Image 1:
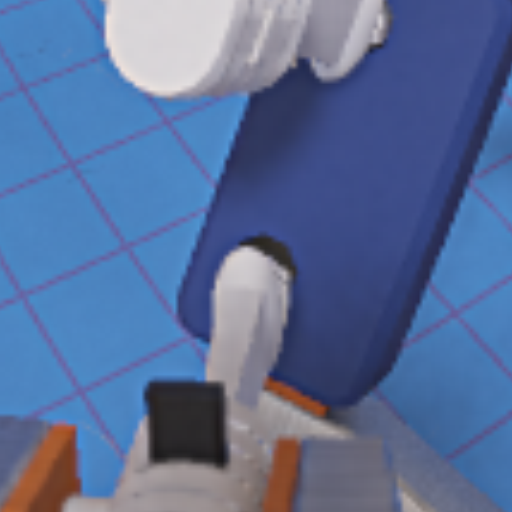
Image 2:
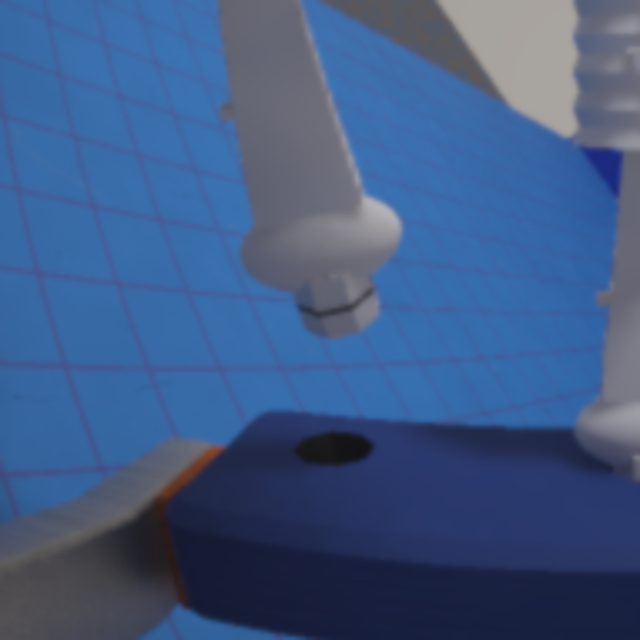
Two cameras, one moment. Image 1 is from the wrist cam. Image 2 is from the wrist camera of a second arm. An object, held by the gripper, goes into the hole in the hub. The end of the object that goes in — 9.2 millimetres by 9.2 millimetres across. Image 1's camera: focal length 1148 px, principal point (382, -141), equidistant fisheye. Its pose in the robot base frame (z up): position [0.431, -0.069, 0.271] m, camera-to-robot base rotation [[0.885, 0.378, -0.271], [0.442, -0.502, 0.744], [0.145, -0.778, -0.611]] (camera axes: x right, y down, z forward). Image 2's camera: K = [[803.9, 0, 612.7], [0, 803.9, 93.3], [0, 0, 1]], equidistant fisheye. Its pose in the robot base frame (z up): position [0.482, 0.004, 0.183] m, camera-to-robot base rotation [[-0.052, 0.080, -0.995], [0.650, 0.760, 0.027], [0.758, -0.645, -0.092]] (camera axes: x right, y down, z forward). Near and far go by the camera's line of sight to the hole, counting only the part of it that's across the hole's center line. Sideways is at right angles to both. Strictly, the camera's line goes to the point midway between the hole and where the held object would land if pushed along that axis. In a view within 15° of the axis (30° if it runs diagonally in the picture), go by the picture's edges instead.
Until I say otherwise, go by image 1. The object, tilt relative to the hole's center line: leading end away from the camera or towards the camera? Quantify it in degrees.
10° away
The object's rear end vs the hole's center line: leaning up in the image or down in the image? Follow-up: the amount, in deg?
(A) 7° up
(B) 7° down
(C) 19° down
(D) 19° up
C
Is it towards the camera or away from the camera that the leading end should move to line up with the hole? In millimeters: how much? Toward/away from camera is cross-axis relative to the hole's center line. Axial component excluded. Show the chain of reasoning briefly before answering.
Image 1: leading end at (255, 284), hole at (263, 269)
Image 2: leading end at (342, 315), hole at (334, 448)
Let g be the gap along the axis, d the offset away from image 1's camera, and s the offset downward in image 1
s ≈ 1.5 mm
In image 1 it looks 1.9 mm out along the axis: 0.43 g + 0.9 d - 0.01 s = 1.9
In image 2 it looks 15.7 mm out along the axis: 0.9 g + 0.38 d - 0.2 s = 15.7
Solving: g = 21.1 mm, d = -8.0 mm
Answer: 8.0 mm away
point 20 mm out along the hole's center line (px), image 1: (207, 294)
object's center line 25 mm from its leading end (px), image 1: (234, 372)
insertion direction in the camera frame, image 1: [0.30, 0.15, 0.94]
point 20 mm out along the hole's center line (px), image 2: (321, 308)
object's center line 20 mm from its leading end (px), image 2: (297, 165)
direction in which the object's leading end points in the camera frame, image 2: [0.09, 0.93, 0.37]
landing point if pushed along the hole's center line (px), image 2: (357, 473)
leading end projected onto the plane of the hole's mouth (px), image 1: (311, 257)
